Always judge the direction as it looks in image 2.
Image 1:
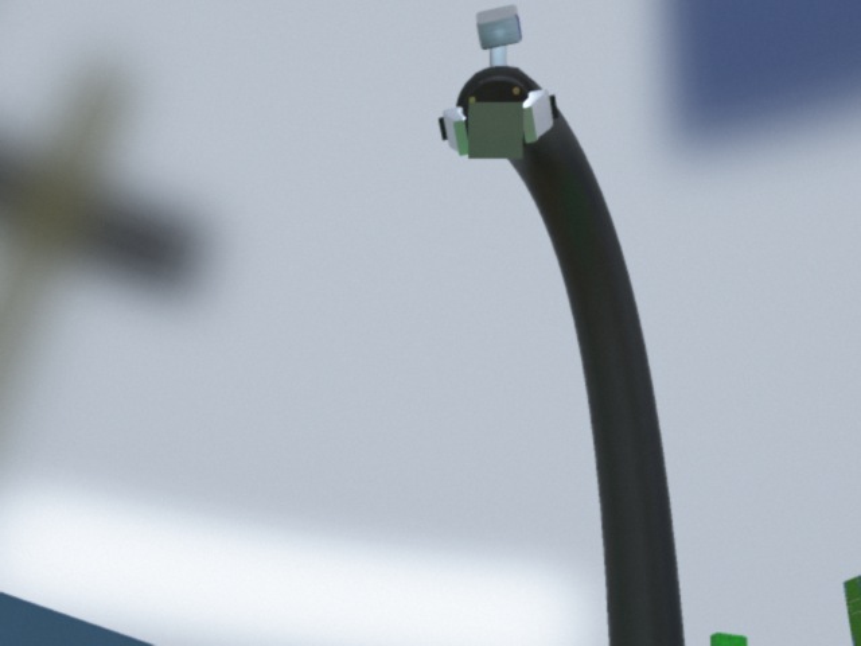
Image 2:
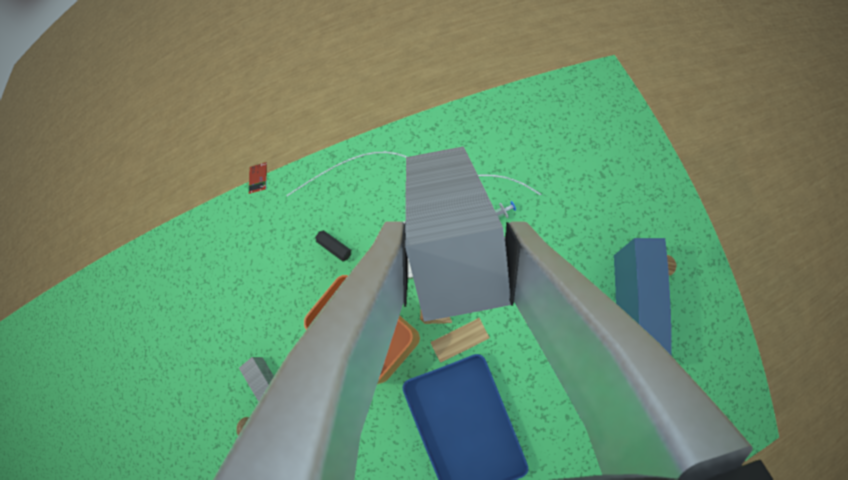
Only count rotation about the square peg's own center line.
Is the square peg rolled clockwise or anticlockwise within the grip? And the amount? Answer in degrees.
11° anticlockwise
